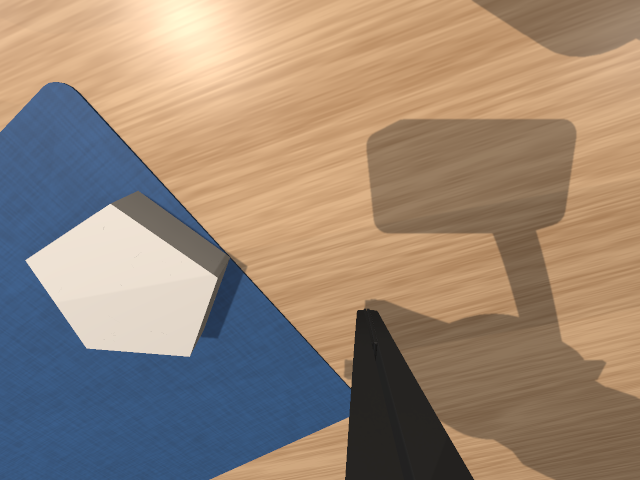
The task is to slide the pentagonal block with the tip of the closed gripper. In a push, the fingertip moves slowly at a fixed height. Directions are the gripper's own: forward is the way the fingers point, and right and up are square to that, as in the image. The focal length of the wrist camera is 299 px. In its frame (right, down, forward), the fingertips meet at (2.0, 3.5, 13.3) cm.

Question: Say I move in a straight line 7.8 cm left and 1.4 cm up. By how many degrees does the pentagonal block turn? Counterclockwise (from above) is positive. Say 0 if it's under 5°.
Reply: 0
